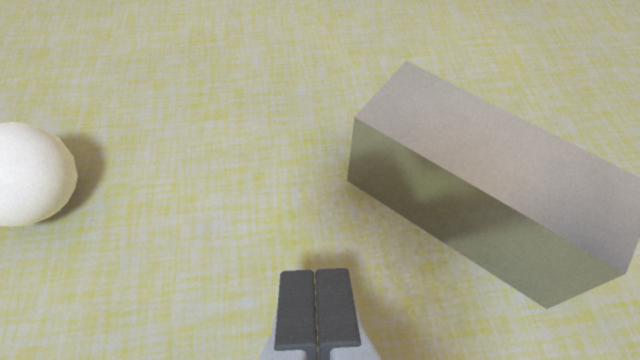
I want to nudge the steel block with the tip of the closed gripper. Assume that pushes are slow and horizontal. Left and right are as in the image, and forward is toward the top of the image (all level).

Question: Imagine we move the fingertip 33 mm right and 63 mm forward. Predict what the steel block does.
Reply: It slides, and turns clockwise by about 35° (seen from above).
